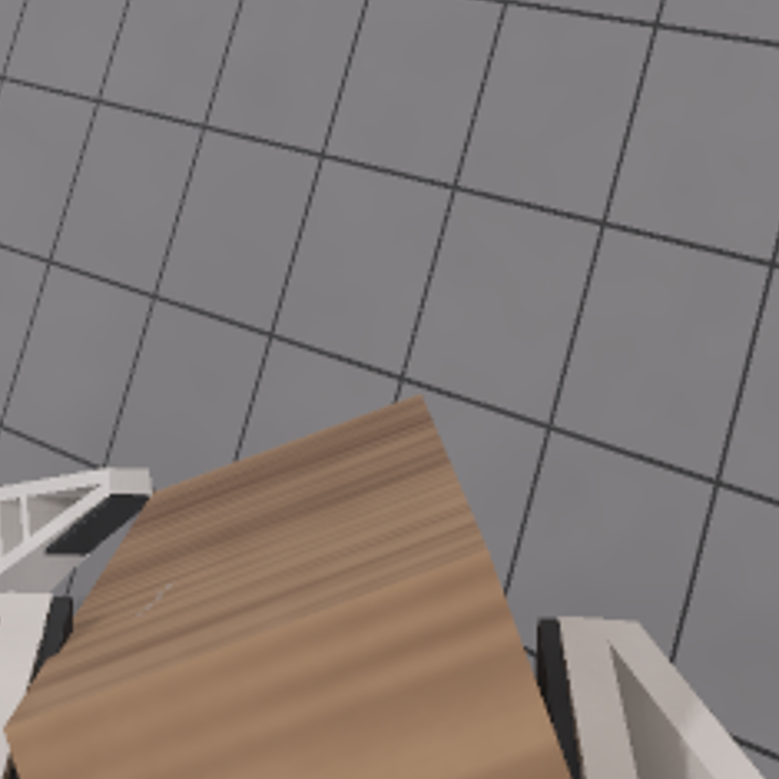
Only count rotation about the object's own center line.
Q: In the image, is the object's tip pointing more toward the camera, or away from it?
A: away
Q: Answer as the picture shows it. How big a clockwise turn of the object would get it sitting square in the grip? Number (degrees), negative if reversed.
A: 22.1
